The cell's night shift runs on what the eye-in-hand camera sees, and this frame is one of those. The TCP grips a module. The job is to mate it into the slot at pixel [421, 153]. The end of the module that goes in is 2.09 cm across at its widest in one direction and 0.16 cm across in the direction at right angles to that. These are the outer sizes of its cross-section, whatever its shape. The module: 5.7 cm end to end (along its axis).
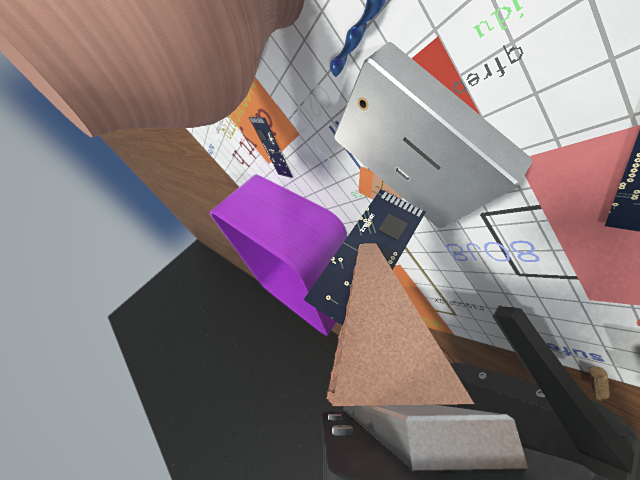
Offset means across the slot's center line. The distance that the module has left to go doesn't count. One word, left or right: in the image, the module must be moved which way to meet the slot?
left

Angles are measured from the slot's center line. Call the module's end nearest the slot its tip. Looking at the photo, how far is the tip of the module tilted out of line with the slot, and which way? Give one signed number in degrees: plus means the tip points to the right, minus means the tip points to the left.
-5.3°

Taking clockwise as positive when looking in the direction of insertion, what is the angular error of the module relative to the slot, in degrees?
-15.8°

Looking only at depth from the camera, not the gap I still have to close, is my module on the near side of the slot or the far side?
It's on the far side.

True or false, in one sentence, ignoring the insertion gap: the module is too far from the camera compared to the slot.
True, it is too far from the camera.

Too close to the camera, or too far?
Too far.
